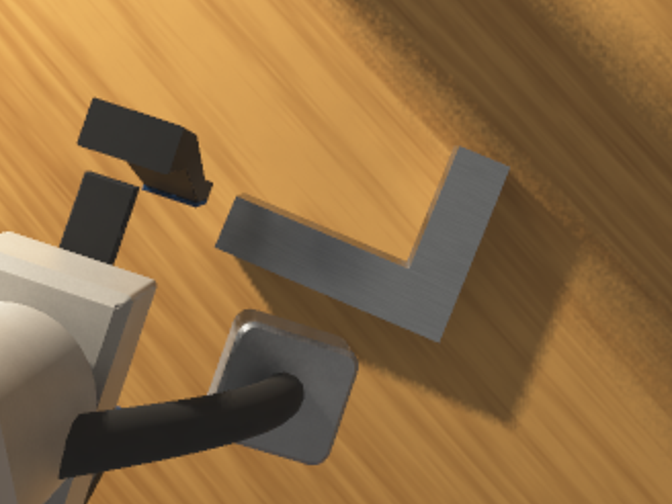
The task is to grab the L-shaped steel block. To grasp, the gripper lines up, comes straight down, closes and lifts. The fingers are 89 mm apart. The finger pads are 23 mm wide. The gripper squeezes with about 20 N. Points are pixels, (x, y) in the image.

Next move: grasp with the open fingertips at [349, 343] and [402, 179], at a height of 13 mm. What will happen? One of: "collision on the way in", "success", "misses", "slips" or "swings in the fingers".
success
